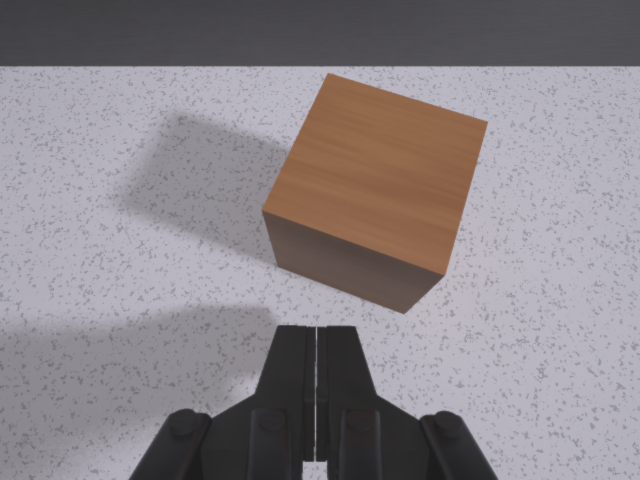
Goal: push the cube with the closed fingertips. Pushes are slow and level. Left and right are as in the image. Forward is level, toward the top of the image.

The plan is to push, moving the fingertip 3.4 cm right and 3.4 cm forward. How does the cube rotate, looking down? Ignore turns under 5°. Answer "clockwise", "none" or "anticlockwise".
anticlockwise
